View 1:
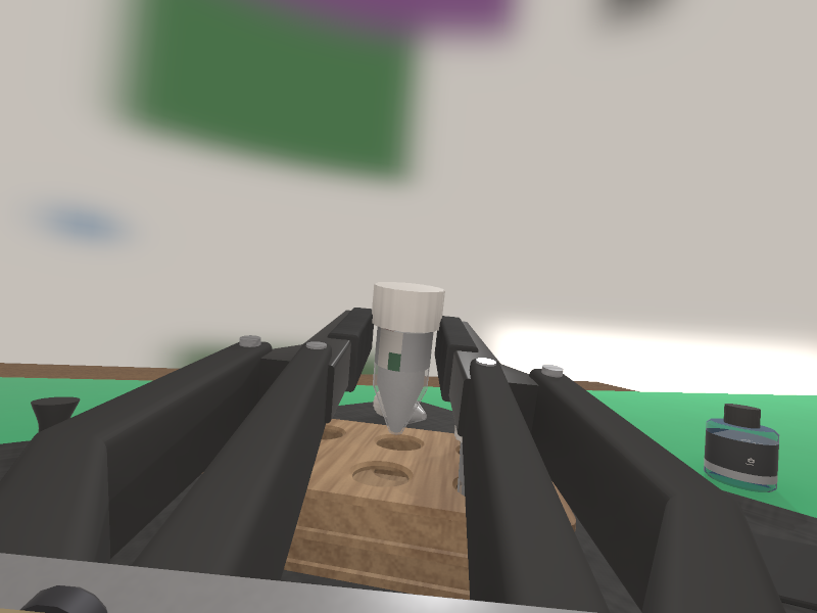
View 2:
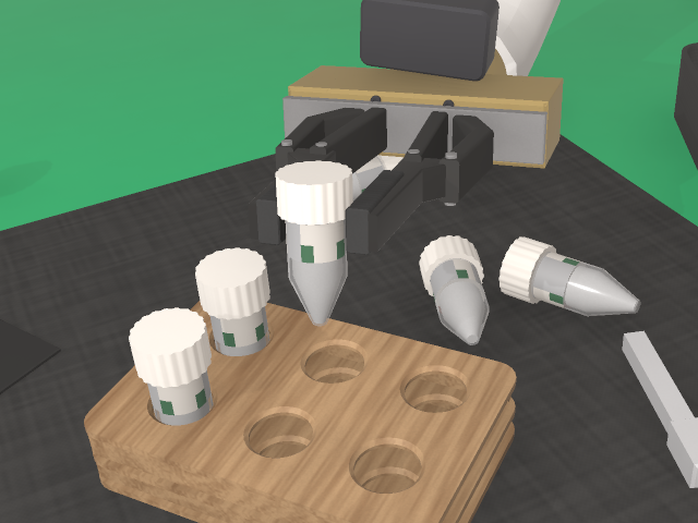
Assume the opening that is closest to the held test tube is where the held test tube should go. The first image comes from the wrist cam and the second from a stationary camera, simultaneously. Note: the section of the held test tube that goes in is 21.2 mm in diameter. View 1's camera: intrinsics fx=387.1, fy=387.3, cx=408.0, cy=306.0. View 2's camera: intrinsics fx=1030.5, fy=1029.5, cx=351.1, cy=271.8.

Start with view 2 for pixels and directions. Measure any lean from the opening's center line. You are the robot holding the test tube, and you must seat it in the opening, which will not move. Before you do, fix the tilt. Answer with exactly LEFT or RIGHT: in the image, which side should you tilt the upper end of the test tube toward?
LEFT

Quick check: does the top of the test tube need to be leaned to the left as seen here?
Yes.

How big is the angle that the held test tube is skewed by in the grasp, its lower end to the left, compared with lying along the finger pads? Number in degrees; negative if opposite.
0

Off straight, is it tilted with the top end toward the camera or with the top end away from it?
Top away

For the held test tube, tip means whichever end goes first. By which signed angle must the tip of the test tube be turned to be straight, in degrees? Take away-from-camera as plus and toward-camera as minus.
+11°
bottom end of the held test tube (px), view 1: (395, 431)
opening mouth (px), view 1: (381, 472)
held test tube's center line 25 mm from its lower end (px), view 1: (401, 371)
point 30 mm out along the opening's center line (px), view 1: (387, 396)
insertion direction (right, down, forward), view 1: [-0.08, 1.00, -0.03]
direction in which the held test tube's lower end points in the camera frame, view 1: [-0.10, 0.98, 0.16]
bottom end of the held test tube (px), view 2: (319, 322)
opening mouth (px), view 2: (334, 360)
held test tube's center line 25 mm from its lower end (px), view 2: (317, 260)
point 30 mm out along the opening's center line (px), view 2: (327, 296)
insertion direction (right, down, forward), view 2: [0.07, 0.82, 0.57]
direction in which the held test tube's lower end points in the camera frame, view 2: [0.02, 0.91, 0.41]
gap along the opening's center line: 16.7 mm
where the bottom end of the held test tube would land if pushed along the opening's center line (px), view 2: (323, 357)
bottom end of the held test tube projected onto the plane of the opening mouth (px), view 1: (392, 474)
